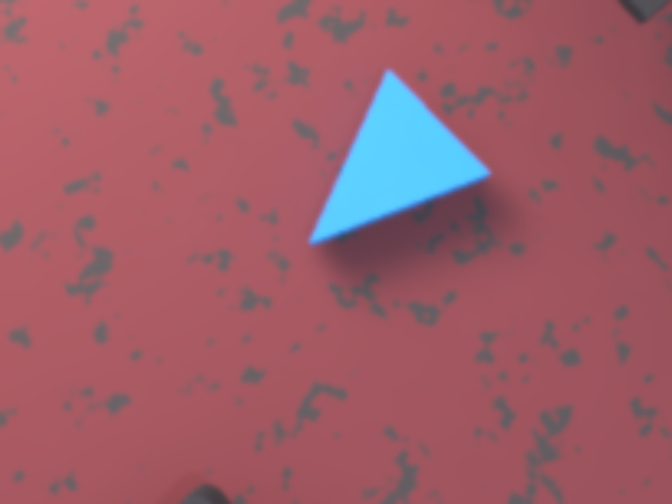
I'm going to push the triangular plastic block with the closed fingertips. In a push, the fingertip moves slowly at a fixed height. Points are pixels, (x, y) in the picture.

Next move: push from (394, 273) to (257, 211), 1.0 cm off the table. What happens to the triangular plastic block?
It slides, and turns clockwise by about 25° (seen from above).
